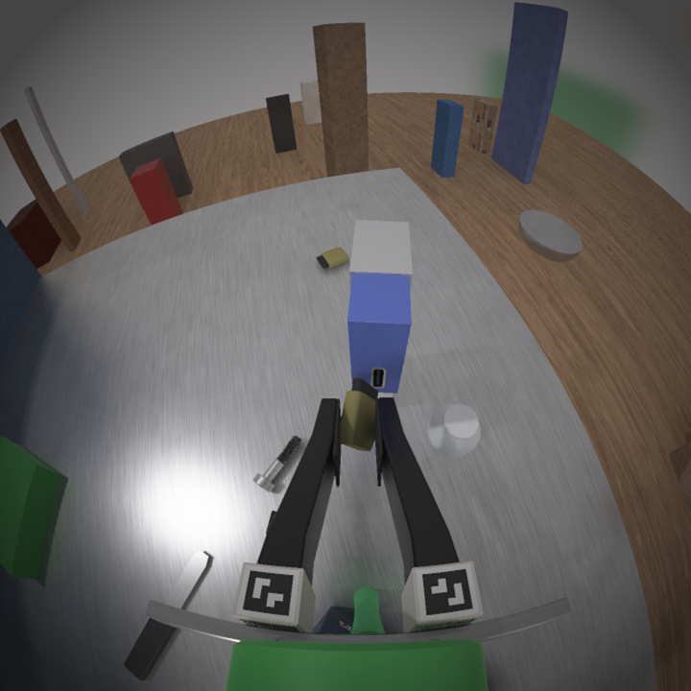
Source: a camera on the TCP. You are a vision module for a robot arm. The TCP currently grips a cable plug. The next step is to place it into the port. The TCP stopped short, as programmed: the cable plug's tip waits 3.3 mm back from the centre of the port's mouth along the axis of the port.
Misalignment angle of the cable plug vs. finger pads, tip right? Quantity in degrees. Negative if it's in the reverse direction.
11
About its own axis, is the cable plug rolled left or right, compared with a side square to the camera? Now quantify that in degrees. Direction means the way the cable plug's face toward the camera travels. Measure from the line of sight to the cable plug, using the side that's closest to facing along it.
Left, 33°
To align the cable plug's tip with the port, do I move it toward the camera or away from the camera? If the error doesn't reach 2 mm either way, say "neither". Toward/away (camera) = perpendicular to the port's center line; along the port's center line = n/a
neither
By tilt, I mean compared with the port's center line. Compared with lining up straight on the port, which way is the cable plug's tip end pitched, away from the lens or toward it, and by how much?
Toward the lens, 8°
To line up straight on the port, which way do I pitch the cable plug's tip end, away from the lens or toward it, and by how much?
Away from the lens, 8°
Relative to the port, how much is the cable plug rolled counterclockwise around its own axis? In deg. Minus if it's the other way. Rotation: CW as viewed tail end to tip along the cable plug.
30
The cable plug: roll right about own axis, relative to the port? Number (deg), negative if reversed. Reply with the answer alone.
-30
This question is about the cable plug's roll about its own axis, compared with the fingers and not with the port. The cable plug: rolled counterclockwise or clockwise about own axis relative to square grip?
Counterclockwise
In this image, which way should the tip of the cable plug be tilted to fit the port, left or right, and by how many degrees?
Left, 6 degrees
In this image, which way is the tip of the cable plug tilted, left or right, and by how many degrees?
Right, 6 degrees
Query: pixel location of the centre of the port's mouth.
(378, 378)
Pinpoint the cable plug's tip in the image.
(366, 385)
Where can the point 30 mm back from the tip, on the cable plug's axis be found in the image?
(355, 447)
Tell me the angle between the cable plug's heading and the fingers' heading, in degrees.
36°
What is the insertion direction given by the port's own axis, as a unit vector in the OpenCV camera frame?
[0.09, -0.83, 0.55]
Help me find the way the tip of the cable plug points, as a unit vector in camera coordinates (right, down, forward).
[0.18, -0.89, 0.41]
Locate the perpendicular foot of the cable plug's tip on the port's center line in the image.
(377, 384)
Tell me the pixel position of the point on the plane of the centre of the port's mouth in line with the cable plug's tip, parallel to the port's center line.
(367, 378)
